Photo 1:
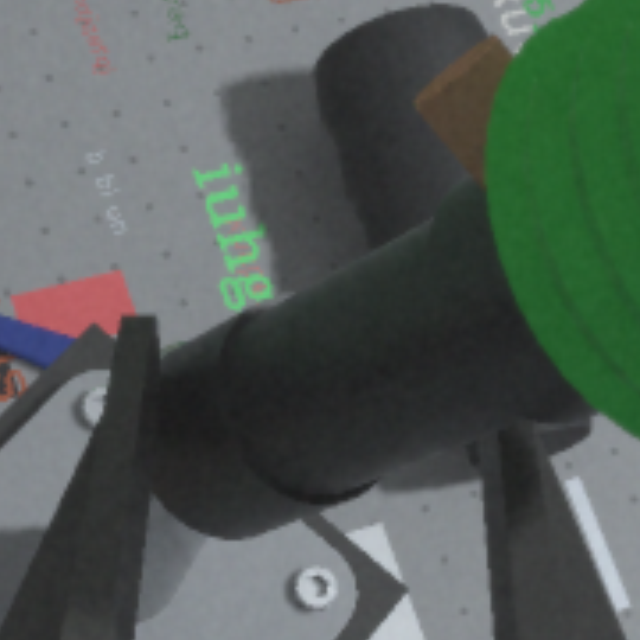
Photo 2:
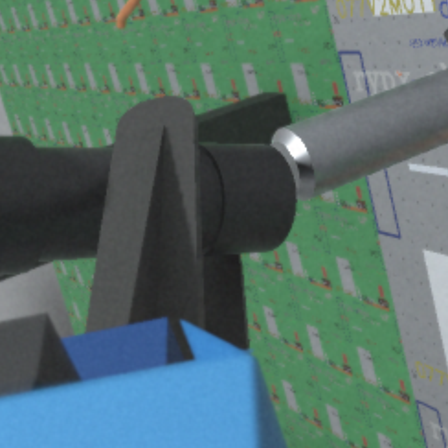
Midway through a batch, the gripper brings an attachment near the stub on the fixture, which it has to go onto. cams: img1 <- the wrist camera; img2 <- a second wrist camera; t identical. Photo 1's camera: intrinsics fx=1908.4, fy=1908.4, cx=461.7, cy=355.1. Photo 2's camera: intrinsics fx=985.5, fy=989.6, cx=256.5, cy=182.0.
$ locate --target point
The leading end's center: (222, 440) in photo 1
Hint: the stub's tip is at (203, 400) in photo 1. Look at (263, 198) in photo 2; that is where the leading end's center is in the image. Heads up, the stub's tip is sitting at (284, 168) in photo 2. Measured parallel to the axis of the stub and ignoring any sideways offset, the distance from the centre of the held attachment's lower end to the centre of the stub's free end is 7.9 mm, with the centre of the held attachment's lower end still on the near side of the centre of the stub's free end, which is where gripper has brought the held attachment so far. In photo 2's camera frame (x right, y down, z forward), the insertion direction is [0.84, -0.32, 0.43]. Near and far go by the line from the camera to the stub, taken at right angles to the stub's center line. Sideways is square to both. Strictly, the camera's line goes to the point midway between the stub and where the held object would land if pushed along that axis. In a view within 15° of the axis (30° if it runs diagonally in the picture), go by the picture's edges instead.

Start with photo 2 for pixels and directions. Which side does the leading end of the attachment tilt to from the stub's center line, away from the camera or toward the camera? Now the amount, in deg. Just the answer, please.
Away, 14 degrees
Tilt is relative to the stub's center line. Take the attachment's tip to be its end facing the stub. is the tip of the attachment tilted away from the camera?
yes
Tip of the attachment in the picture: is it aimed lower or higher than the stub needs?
lower
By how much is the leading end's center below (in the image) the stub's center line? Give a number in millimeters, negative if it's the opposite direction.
+3.3
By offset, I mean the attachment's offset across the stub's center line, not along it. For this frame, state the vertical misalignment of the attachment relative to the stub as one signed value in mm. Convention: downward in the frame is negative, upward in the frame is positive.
-3.3 mm
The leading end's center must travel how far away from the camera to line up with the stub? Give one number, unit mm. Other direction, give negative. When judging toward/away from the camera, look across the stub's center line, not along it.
+5.3
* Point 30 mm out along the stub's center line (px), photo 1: (267, 262)
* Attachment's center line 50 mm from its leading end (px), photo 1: (633, 247)
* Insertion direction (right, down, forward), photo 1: [-0.28, 0.35, 0.89]
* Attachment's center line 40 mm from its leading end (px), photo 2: (22, 204)
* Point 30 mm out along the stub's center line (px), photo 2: (118, 231)
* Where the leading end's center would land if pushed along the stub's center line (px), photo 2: (305, 181)
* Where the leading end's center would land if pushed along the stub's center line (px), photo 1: (207, 469)
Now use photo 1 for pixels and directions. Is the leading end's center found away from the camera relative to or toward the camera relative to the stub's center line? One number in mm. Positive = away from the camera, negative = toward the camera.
-5.5
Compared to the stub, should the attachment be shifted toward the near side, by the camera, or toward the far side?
Toward the far side, 5.5 mm.
